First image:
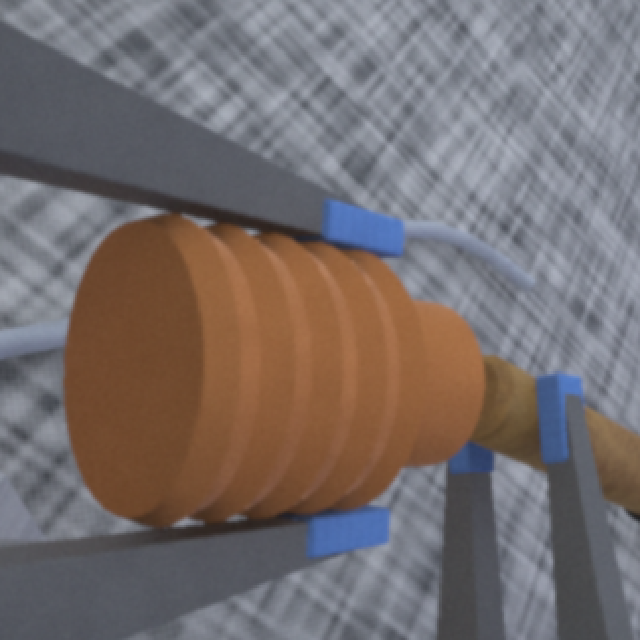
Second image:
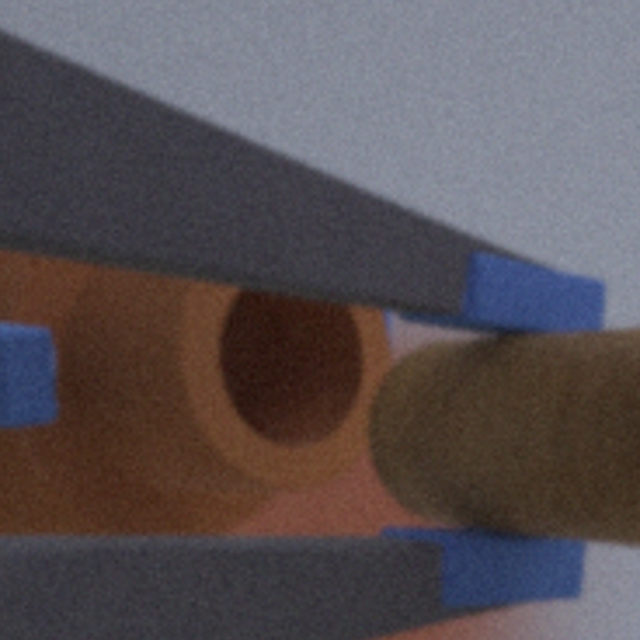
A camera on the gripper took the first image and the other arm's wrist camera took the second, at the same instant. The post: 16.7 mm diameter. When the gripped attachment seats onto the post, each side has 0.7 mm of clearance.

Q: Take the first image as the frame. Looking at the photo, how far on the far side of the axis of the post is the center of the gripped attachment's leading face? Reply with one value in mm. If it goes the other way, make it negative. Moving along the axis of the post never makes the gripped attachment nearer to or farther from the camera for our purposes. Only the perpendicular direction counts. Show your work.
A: The first image: leading end at (424, 384), post at (471, 393)
The second image: leading end at (294, 357), post at (441, 431)
Let g be the gap along the axis, d the offset away from the first image's camera, and s the offset downward in the first image
s ≈ 2.2 mm
In the first image it looks 7.5 mm out along the axis: 0.71 g + 0.7 d - 0.01 s = 7.5
In the second image it looks -6.9 mm across the axis (down is positive): 0.9 d + 0.43 s = -6.9
Solving: g = 19.2 mm, d = -8.7 mm
=> -8.7

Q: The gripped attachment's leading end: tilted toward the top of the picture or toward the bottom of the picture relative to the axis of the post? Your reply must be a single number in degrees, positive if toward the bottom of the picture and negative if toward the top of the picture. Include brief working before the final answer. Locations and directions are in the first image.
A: Leading end at (424, 384)
30 mm back along its center line: (266, 376)
If it were straight, that would be at (275, 313)
The difference has a component of 60.2 px toward the bottom of the picture
At about 7.34 px/mm, that's 60.2 / 7.34 = 8.2 mm
Its back end leans asin(8.2 / 30) = 16° that way, so its leading end points toward the top of the picture
=> -16

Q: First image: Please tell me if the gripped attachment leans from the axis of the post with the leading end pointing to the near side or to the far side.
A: far side
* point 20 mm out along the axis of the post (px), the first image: (395, 355)
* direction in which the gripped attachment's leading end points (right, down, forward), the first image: [0.67, 0.02, 0.74]
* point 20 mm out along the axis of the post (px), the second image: (343, 428)
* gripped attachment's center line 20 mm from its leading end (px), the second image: (167, 365)
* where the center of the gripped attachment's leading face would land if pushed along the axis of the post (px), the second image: (385, 352)
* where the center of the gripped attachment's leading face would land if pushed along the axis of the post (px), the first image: (497, 419)
